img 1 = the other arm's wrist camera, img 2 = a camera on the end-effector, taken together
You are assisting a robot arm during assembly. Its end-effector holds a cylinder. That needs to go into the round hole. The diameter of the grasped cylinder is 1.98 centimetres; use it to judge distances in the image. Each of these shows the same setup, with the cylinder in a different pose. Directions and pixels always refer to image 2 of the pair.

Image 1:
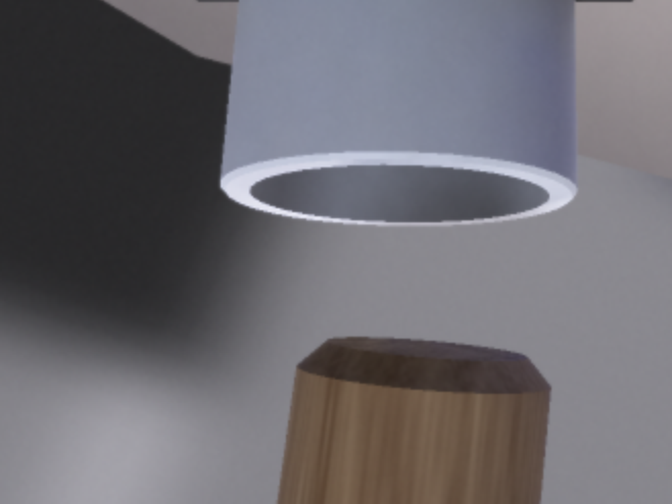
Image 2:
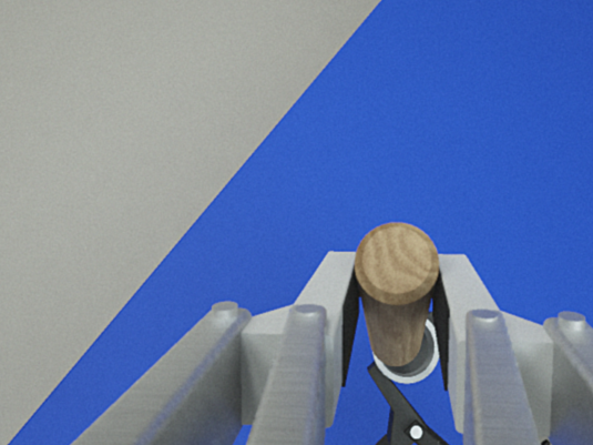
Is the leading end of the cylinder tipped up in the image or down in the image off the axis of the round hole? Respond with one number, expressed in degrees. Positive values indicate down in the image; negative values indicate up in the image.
10
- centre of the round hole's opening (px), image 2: [406, 346]
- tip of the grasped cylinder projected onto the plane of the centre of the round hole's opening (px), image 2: [394, 340]

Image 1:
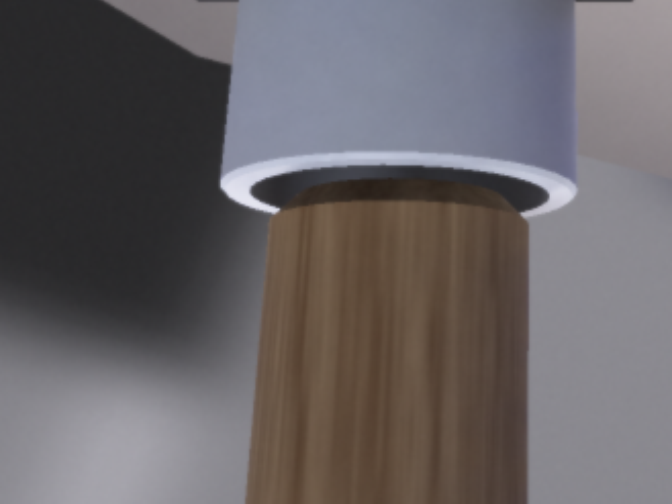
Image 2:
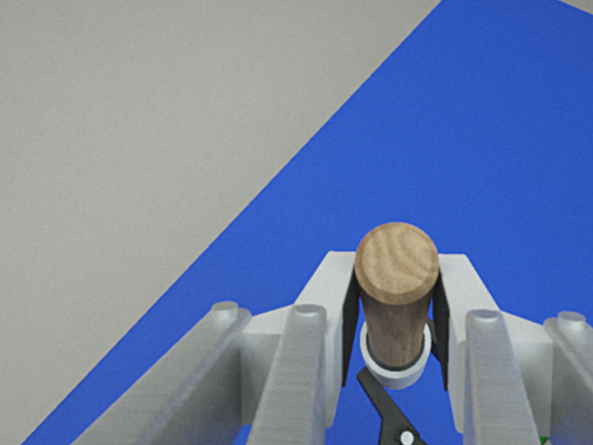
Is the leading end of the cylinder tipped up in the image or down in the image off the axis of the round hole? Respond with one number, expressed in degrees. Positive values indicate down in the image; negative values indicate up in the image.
0
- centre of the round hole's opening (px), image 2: [395, 339]
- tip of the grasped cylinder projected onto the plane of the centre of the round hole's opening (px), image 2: [395, 339]

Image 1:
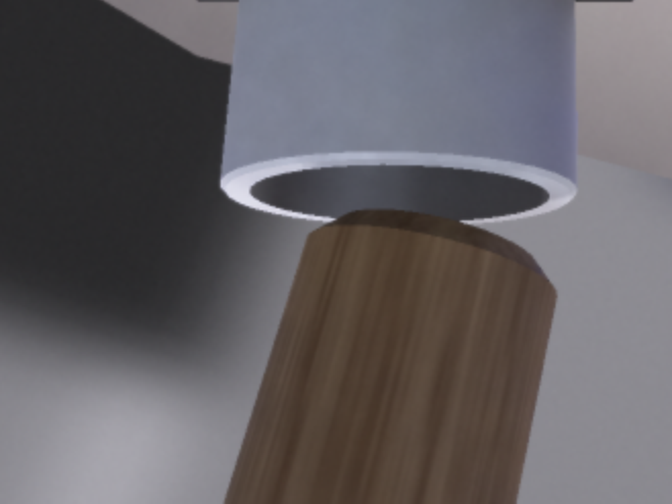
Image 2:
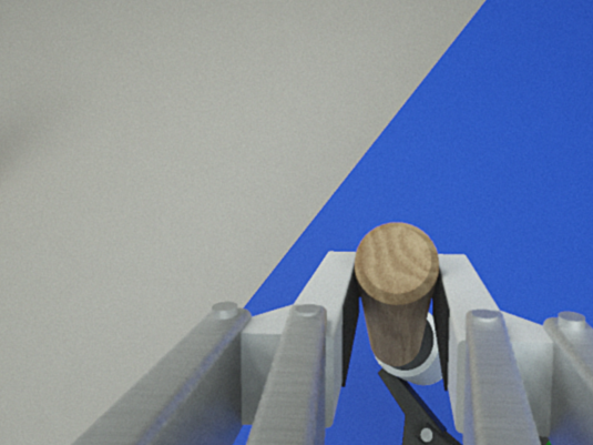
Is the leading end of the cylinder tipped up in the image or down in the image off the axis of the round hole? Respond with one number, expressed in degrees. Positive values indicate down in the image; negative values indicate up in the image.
1
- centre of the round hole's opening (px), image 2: [405, 338]
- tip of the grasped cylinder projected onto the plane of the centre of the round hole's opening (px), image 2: [397, 341]
